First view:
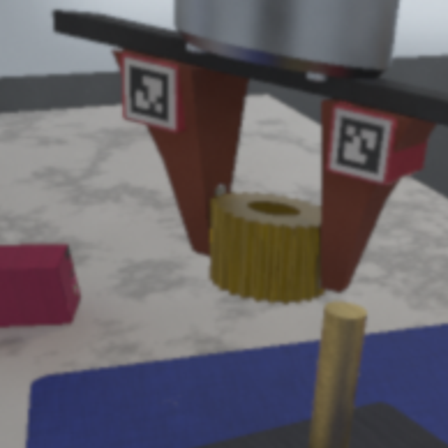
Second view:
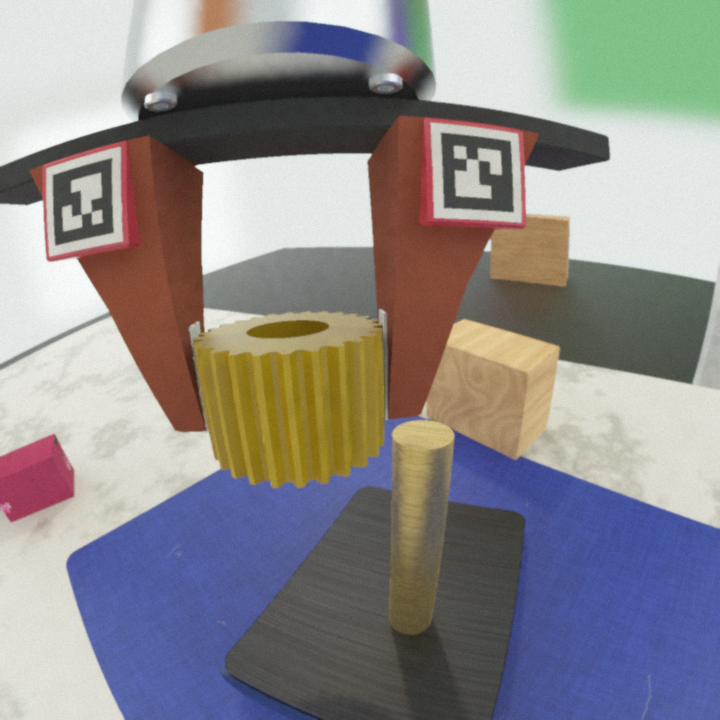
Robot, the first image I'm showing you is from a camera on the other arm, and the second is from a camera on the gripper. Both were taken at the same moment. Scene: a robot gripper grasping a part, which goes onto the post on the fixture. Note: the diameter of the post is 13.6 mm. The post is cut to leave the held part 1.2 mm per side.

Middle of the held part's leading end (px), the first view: x=268, y=282
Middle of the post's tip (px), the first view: x=345, y=309
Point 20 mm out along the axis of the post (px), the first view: x=353, y=247
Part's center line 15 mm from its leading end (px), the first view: x=272, y=236
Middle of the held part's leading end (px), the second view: x=298, y=437
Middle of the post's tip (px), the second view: x=423, y=434
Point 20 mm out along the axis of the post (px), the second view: x=425, y=345
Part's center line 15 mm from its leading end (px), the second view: x=291, y=370
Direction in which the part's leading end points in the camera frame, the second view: [0.03, 0.96, 0.29]
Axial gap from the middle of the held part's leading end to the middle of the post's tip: 1 mm
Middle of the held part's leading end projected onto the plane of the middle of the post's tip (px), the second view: x=298, y=443
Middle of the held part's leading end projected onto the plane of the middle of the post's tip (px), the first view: x=268, y=287

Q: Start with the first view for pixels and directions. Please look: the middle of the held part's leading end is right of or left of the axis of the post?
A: Left

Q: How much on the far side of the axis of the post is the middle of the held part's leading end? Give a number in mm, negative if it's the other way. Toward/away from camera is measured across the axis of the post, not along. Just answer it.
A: 11

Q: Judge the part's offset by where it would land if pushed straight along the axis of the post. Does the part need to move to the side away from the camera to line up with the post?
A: No

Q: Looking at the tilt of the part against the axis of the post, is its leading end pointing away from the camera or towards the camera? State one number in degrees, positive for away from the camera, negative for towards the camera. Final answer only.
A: 0.0

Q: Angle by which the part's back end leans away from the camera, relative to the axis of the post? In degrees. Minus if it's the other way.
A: 0.0
